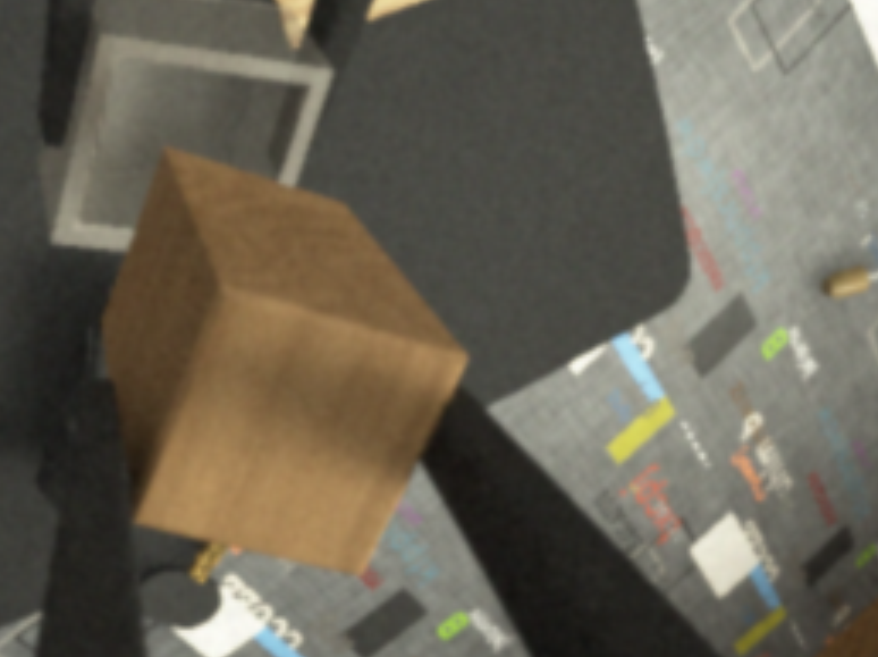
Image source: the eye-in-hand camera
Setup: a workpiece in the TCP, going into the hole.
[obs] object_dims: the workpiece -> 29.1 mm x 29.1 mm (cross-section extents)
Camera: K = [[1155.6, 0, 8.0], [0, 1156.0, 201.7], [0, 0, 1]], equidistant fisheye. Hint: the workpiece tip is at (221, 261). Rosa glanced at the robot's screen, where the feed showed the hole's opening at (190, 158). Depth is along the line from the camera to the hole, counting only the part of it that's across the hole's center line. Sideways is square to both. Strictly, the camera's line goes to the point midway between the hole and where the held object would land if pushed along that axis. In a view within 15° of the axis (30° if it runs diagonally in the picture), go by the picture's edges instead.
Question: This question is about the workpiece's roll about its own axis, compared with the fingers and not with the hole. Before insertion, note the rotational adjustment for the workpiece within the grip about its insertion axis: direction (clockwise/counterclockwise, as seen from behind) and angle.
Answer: Counterclockwise, 23°
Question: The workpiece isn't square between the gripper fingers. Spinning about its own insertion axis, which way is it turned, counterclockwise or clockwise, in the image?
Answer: clockwise
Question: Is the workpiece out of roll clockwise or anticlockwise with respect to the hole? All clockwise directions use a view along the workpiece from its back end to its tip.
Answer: Clockwise
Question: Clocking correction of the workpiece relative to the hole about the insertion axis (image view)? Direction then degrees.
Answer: CCW 7 deg
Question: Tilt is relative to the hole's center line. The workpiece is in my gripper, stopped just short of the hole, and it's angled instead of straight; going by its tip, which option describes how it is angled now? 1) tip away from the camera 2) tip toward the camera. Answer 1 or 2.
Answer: 1
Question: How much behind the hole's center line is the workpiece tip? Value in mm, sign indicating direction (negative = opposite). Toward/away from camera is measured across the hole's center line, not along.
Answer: 2.1
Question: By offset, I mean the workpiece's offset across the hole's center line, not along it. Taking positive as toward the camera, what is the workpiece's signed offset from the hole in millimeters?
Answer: -2.1 mm
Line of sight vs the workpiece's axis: 22 deg
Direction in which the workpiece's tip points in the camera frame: [0.03, -0.29, 0.96]
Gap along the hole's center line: 26.6 mm
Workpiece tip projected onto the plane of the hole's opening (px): (188, 170)
